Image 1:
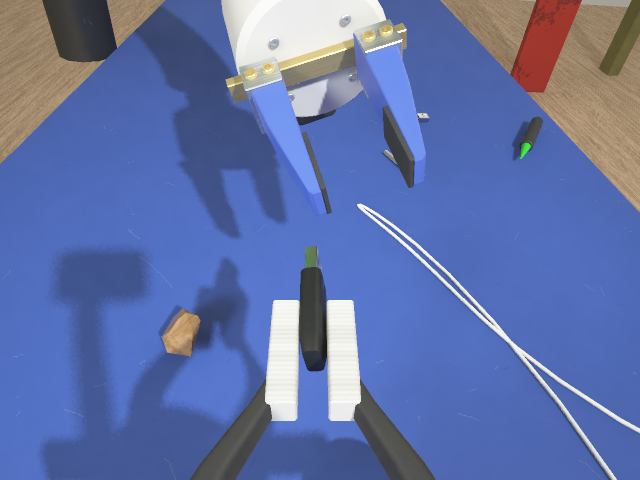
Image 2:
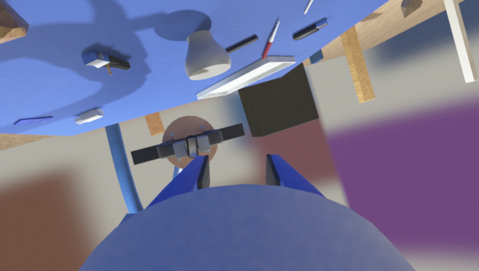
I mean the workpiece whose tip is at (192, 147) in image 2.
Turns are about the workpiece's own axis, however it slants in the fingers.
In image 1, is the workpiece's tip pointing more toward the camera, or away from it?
Away
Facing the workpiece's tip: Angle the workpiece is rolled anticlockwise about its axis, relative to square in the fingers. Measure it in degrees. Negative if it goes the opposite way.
-10
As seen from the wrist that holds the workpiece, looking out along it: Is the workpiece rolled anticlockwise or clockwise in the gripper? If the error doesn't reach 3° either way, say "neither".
Anticlockwise
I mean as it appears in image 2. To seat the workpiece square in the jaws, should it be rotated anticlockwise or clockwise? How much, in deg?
10° anticlockwise
